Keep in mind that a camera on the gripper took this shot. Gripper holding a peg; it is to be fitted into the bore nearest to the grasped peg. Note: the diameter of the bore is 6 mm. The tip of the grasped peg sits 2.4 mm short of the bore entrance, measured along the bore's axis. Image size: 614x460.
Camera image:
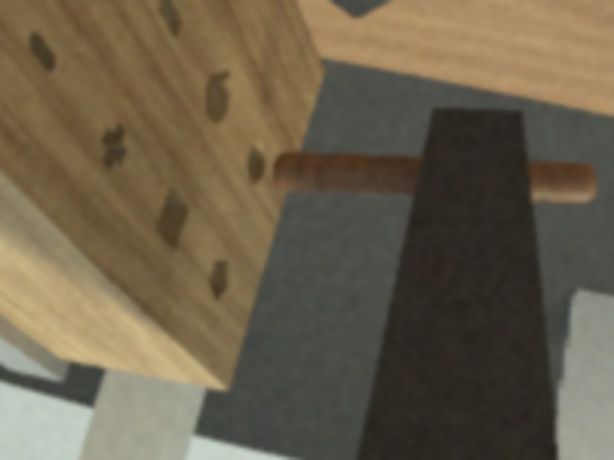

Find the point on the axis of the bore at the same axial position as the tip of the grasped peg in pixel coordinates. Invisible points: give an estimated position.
(272, 164)

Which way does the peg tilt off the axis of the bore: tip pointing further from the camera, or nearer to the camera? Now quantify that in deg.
nearer, 10°

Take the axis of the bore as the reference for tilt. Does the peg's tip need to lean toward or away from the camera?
It needs to lean away from the camera.

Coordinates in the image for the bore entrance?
(256, 163)

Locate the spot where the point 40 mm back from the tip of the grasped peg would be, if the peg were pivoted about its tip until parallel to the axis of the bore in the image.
(559, 195)

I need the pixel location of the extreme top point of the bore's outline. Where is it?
(258, 142)

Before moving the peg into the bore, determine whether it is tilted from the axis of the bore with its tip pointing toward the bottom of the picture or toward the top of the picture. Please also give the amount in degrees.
down, 3°

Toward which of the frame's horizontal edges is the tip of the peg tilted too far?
Toward the bottom edge

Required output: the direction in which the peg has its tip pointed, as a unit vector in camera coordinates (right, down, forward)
[-1.00, -0.04, 0.06]

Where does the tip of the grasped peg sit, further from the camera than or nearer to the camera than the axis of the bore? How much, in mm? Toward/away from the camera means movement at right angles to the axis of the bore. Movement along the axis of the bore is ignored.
further, 1.4 mm

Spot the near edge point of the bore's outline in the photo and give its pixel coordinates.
(247, 162)

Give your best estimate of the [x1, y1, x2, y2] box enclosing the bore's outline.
[247, 142, 265, 184]

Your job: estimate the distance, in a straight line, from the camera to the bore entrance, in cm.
13.0 cm

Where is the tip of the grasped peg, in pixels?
(275, 171)

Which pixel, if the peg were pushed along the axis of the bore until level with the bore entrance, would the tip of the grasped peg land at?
(260, 169)

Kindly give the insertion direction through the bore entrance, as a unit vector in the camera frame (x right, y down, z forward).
[-0.97, -0.09, 0.23]

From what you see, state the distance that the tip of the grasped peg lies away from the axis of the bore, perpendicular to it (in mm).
1.6 mm

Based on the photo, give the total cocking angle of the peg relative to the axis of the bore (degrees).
11°
